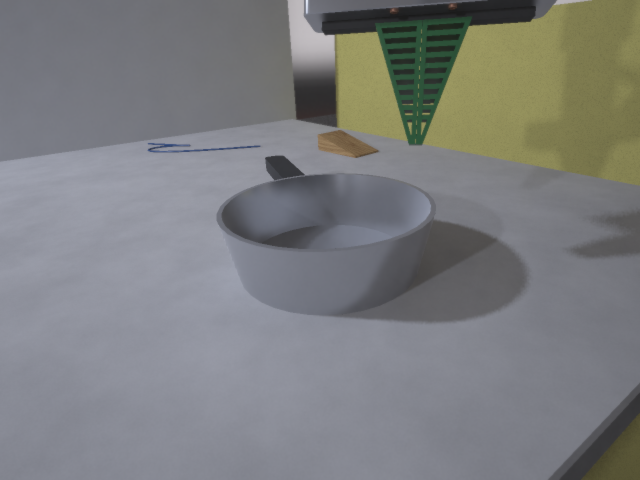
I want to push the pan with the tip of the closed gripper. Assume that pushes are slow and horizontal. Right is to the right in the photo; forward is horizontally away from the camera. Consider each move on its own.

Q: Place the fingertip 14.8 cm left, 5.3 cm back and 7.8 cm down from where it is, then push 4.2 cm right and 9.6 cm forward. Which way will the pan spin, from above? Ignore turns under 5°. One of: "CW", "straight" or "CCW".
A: CW

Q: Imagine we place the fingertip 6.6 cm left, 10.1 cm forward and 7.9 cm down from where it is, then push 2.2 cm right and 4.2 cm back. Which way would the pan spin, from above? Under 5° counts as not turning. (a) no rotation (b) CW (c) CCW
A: b
